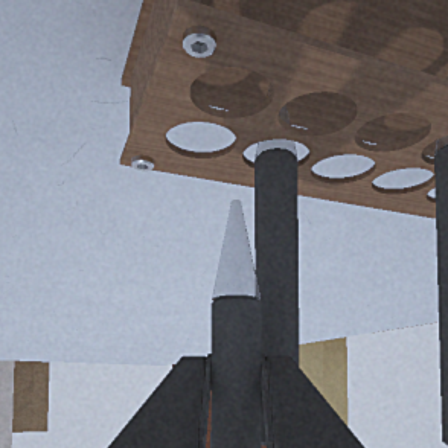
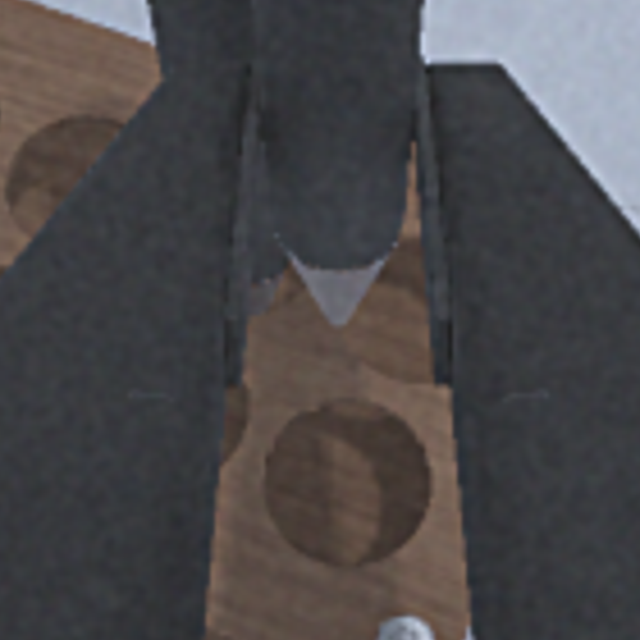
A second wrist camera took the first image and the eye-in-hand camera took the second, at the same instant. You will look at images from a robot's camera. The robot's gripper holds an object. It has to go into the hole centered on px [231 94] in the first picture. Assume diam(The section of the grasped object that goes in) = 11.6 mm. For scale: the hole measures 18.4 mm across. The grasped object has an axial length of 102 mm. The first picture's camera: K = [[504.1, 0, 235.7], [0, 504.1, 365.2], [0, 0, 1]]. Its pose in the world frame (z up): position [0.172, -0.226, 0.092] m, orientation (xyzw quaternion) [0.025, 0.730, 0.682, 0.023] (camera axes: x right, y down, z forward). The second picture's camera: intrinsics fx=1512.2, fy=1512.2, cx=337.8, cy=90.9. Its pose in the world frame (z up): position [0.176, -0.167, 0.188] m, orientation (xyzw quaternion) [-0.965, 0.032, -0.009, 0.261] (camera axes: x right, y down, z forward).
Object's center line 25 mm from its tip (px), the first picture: (236, 305)
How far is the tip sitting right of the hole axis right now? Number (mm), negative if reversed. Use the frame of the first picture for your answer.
1.1
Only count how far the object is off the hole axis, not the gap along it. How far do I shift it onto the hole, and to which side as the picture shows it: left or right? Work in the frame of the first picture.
1.1 mm to the left
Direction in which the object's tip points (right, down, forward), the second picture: [0.00, 0.51, 0.86]
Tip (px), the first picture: (236, 201)
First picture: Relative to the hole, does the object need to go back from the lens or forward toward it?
Forward toward the lens, 11.3 mm.
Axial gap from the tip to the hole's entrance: 19.4 mm
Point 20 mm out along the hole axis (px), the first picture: (231, 183)
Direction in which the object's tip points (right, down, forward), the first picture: [0.00, -1.00, 0.06]
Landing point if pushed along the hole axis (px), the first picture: (236, 123)
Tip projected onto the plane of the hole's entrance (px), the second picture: (338, 380)
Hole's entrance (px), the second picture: (347, 480)
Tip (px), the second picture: (338, 315)
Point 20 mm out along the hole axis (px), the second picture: (348, 421)
